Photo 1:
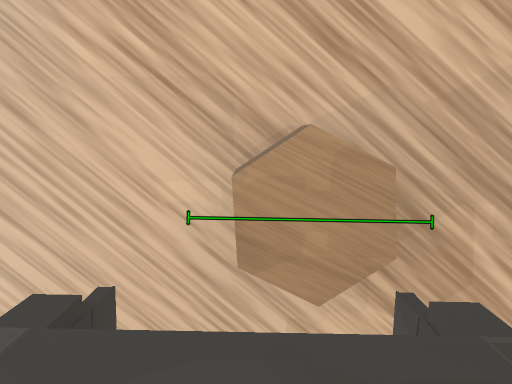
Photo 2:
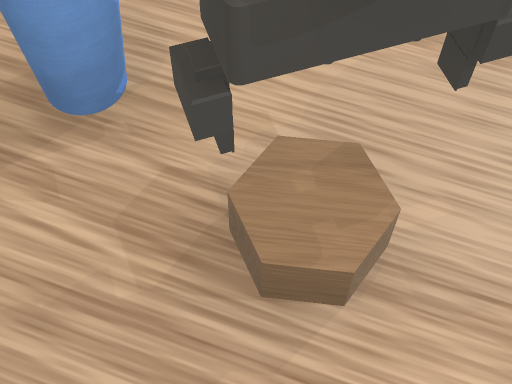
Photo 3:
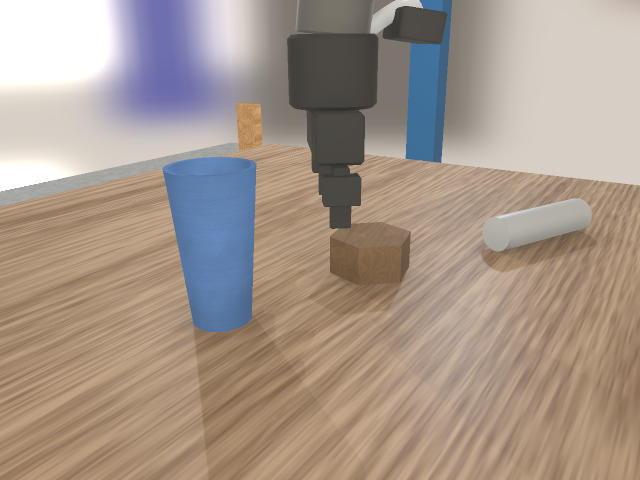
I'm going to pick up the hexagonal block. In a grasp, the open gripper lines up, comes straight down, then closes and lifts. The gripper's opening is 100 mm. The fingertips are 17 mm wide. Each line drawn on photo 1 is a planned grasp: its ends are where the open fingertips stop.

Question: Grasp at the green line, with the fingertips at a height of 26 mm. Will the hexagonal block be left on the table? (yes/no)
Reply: no
